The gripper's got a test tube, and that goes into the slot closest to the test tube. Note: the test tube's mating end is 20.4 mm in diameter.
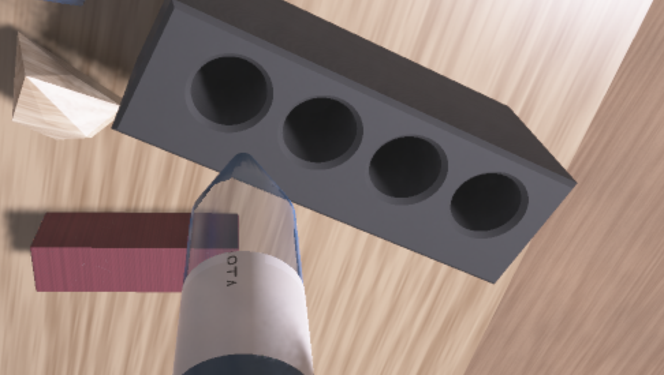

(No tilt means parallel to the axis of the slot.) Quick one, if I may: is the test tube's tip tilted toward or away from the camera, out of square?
Toward
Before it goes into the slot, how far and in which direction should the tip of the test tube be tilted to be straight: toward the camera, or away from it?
4° away from the camera
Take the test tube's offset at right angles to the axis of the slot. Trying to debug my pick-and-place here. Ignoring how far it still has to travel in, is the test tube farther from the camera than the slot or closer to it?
Closer
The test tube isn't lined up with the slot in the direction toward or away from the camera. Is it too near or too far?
Too near
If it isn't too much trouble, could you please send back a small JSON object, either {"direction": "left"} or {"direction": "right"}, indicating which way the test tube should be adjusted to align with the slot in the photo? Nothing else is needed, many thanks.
{"direction": "left"}
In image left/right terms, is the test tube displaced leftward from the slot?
No
